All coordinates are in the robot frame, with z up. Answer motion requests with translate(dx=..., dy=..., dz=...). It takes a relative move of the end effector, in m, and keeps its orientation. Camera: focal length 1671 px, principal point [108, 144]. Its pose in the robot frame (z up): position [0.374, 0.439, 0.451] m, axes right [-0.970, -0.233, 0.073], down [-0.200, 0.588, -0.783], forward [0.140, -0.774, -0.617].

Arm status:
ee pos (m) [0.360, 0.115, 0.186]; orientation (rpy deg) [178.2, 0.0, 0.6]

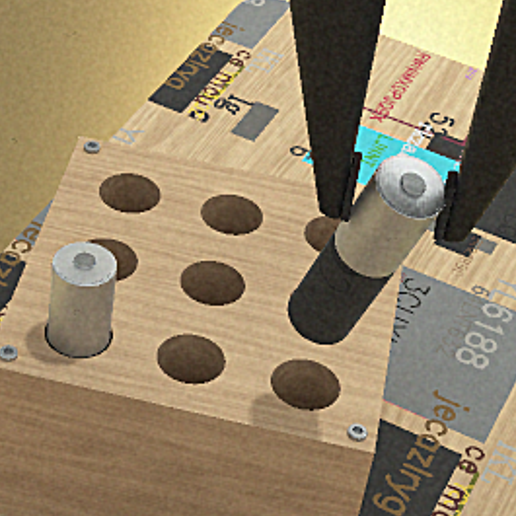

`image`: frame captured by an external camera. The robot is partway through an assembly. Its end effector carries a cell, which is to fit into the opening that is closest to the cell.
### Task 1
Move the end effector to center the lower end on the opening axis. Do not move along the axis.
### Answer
translate(dx=0.000, dy=-0.006, dz=0.000)
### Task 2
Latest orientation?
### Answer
[178.2, 0.0, 0.6]
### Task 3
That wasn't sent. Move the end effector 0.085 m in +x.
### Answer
translate(dx=0.085, dy=0.000, dz=0.000)
